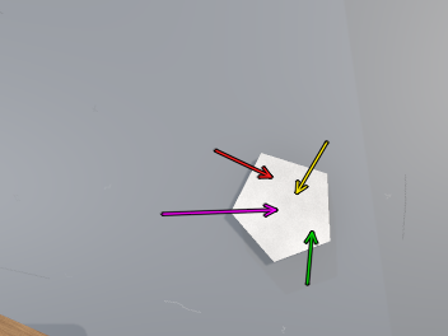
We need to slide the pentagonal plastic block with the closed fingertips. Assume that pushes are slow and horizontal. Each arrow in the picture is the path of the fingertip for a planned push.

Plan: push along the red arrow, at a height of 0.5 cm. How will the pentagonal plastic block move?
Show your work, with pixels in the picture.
The push goes from [215, 150] to [270, 176].
In the picture, it goes mostly right.
The center of mass is at [286, 209].
The push's line passes above the center of mass.
Pushing right, above the center of mass, turns it clockwise.
Answer: It slides, and turns clockwise by about 20° (seen from above).
